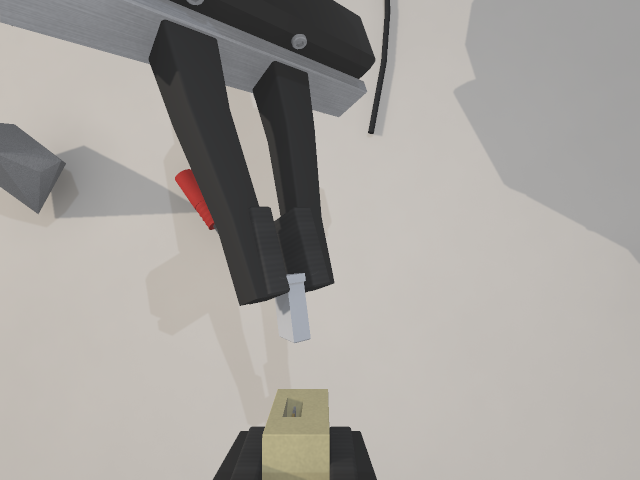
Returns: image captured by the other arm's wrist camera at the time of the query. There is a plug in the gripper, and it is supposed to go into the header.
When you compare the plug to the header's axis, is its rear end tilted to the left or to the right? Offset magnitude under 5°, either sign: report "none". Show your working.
Tip at (294, 338)
10 mm back along its center line: (289, 299)
If it were straight, that would be at (294, 299)
The difference has a component of 4.9 px to the left
At about 3.82 px/mm, that's 4.9 / 3.82 = 1.3 mm
Its rear end leans asin(1.3 / 10) = 7° that way, so its tip points to the right
=> Left

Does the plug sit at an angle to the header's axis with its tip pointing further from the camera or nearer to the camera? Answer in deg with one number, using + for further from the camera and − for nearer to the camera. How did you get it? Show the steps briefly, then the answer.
Tip at (294, 338)
10 mm back along its center line: (289, 299)
If it were straight, that would be at (294, 299)
The difference has a component of 0.2 px further from the camera
At about 0.56 px/mm, that's 0.2 / 0.56 = 0.4 mm
Its rear end leans asin(0.4 / 10) = 2° that way, so its tip points nearer to the camera
=> -2

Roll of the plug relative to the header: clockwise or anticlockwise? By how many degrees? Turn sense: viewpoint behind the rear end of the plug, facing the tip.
Anticlockwise, 27°

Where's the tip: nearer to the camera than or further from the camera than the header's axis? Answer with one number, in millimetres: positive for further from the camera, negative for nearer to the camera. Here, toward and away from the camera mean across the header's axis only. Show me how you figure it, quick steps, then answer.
Tip at (294, 338), header at (293, 406)
Gap along the axis ≈ 20.2 mm
Pushed straight in, it lands at (293, 418)
Its miss has a component of 11.8 px nearer to the camera
Scale that way ≈ 1.85 px/mm
Offset = 11.8 / 1.85 = 6.4 mm
=> -6.4

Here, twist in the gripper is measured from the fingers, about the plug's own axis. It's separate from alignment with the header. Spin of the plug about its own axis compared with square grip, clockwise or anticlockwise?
Clockwise

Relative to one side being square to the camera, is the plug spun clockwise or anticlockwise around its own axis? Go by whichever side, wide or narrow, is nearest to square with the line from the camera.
Anticlockwise
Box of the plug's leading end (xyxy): [279, 333, 310, 343]
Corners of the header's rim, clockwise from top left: (287, 397), (303, 397), (301, 417), (282, 417)
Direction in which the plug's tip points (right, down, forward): [0.13, 0.99, -0.09]
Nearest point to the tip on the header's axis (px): (294, 332)
